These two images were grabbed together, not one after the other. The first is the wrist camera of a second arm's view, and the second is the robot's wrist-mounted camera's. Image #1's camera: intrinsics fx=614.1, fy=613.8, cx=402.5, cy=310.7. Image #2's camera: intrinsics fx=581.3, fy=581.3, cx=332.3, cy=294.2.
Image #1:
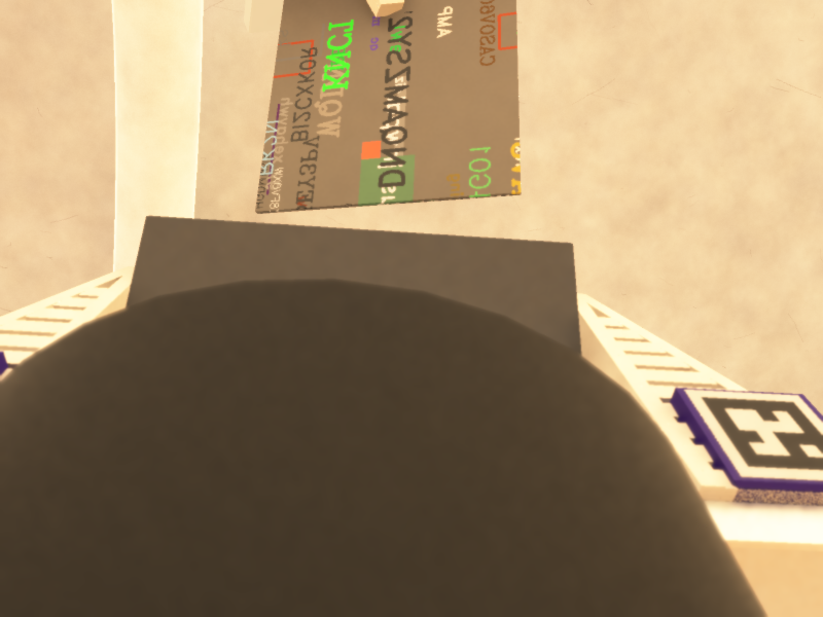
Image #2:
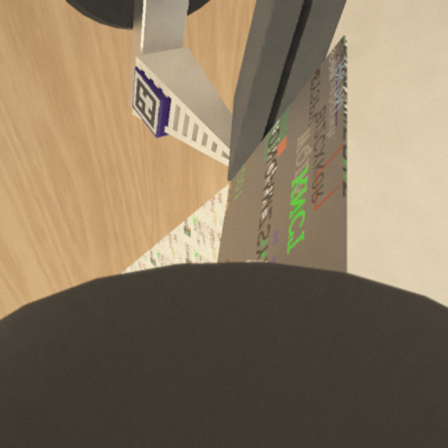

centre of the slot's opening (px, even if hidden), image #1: (346, 246)
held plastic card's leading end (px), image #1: (382, 204)
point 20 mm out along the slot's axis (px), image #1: (353, 159)
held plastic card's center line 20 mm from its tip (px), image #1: (387, 119)
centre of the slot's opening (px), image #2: (286, 72)
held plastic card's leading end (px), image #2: (280, 119)
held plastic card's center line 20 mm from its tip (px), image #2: (274, 178)
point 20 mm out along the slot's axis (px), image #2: (286, 128)
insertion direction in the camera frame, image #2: [-0.04, -0.84, 0.54]
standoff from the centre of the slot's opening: 0.0098 m
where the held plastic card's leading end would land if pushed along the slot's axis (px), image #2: (280, 93)
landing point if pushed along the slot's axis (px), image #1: (379, 248)
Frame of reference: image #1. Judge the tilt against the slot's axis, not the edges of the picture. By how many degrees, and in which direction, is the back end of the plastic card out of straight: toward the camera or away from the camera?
3°, toward the camera
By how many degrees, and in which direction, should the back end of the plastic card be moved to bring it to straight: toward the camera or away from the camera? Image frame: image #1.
3°, away from the camera
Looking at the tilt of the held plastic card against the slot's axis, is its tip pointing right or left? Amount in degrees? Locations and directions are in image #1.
0°
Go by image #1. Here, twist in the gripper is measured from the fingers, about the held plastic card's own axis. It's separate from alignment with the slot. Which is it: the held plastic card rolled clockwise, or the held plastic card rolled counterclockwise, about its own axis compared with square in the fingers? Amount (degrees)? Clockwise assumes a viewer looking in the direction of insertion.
30° clockwise
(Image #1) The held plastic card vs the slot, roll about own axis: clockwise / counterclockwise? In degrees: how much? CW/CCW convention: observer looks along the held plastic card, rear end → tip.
16° clockwise
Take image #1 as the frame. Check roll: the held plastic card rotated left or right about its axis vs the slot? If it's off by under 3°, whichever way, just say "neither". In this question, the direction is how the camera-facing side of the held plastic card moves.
left
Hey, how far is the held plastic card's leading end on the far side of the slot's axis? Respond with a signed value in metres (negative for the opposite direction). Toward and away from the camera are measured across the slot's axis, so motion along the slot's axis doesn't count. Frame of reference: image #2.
0.0061
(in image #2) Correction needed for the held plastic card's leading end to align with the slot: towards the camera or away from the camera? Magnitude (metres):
0.0061 m towards
